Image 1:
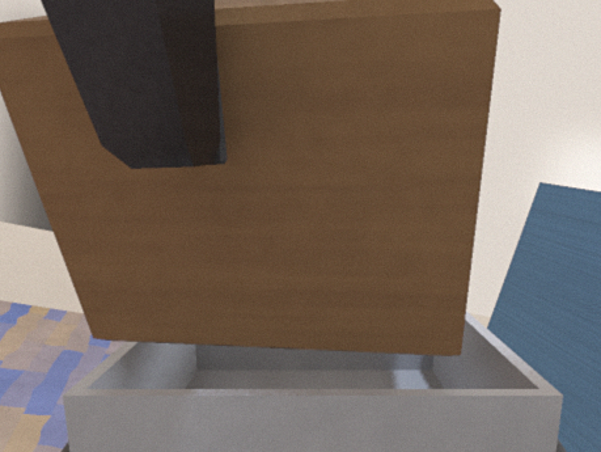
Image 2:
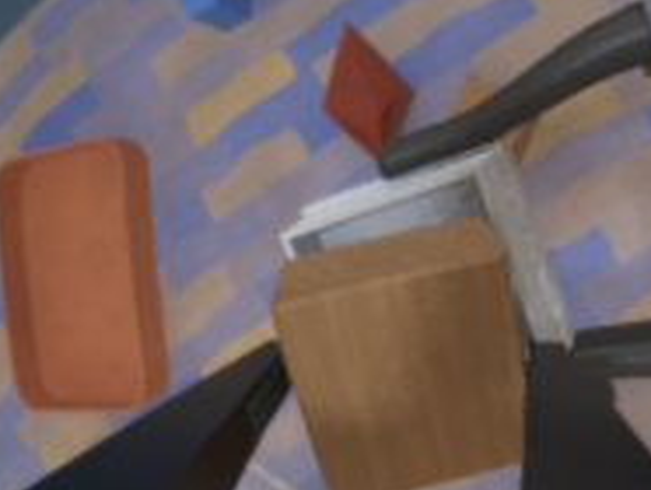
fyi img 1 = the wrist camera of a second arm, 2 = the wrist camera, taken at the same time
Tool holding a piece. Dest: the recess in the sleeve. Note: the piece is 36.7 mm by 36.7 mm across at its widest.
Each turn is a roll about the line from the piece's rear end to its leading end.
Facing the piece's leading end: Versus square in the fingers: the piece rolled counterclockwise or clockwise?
clockwise

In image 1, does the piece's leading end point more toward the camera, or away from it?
away

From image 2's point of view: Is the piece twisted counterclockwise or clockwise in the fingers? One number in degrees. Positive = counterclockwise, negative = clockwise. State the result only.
9.2

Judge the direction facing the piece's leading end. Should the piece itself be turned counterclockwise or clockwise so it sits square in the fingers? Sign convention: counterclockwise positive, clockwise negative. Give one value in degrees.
9.2

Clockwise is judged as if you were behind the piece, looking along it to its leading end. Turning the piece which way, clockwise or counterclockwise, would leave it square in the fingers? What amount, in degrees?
clockwise, 9.2°
